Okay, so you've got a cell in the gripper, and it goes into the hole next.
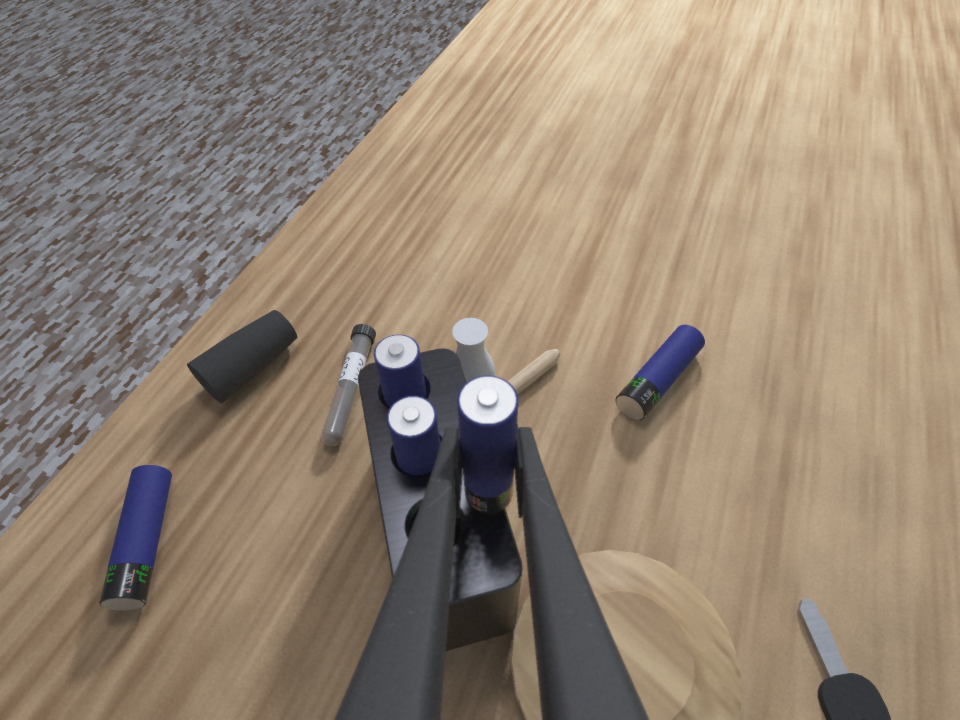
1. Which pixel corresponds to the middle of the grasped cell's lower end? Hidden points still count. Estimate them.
(488, 491)
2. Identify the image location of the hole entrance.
(435, 523)
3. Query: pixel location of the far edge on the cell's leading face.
(486, 470)
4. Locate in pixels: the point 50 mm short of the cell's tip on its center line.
(487, 399)
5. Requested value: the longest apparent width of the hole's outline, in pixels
52 px
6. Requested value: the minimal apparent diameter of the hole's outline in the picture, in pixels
48 px
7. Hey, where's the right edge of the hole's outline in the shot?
(460, 520)
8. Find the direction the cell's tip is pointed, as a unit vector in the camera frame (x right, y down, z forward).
[0.02, 0.60, 0.80]
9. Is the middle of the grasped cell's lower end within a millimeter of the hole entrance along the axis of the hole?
Yes
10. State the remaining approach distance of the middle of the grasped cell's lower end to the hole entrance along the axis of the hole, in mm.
0.2 mm
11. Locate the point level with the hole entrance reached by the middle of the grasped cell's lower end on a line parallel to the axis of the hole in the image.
(488, 492)
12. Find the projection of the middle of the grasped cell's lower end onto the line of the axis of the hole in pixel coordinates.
(435, 523)
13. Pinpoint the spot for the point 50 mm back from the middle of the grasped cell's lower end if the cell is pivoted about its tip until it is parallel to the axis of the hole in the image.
(487, 398)
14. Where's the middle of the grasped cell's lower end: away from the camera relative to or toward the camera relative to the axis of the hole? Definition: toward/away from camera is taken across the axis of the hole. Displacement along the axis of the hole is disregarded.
Away
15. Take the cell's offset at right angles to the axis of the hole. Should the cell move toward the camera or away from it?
toward
